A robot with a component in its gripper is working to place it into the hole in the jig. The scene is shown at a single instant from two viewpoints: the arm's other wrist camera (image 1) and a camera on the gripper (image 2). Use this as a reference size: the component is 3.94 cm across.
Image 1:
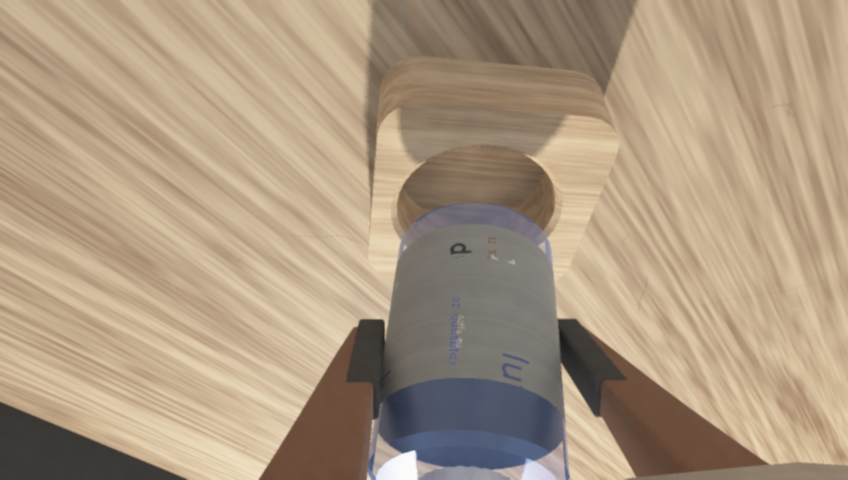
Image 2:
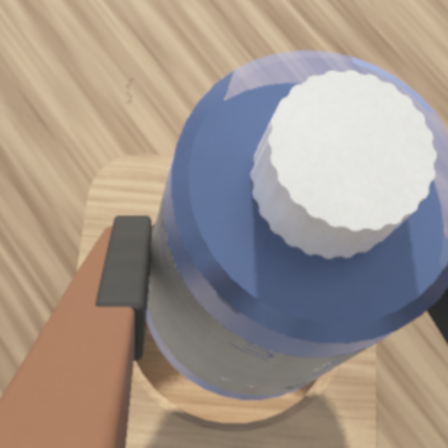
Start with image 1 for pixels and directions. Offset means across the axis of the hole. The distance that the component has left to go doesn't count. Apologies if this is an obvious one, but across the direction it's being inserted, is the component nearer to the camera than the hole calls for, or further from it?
nearer

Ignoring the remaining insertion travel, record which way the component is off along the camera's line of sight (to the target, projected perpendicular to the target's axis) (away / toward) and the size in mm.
Toward, 0.7 mm

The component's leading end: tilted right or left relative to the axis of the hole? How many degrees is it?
Right, 6°

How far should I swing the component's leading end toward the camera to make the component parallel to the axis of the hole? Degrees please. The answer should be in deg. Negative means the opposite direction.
1

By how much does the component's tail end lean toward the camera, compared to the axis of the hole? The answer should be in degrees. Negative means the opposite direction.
1
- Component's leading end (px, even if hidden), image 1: (474, 252)
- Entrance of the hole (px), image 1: (476, 212)
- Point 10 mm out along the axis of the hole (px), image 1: (479, 238)
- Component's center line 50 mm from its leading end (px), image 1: (468, 430)
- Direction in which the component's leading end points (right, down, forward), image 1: [0.07, -0.72, 0.69]
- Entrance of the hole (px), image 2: (233, 306)
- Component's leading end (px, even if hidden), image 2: (246, 291)
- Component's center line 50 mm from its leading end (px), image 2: (306, 210)
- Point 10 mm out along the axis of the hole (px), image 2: (236, 295)
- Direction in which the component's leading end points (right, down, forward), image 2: [-0.14, 0.41, 0.90]
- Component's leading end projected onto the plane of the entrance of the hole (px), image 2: (241, 308)
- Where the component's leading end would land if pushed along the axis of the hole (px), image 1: (470, 211)

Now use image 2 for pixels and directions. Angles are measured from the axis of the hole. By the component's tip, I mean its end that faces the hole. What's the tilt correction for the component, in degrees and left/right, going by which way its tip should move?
6° right

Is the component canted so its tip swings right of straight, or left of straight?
Left
